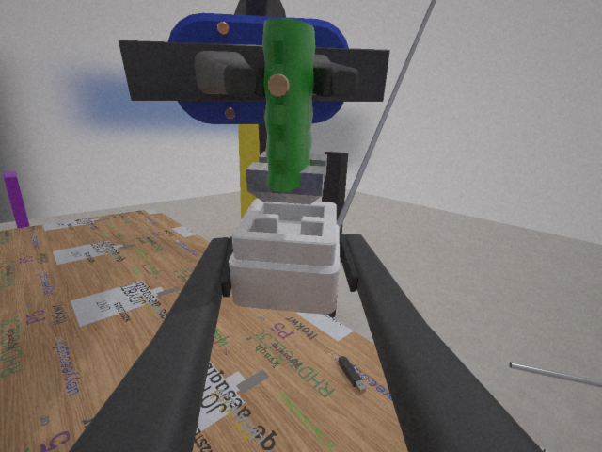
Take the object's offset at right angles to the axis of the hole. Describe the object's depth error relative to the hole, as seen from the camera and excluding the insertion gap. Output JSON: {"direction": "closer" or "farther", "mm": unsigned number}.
{"direction": "closer", "mm": 5.0}
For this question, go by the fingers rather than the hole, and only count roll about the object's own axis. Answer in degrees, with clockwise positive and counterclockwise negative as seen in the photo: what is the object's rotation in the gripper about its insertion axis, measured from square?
+18°
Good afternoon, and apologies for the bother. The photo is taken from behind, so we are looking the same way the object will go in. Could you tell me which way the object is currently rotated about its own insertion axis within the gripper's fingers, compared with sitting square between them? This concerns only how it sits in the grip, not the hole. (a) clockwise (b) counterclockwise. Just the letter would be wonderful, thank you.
a
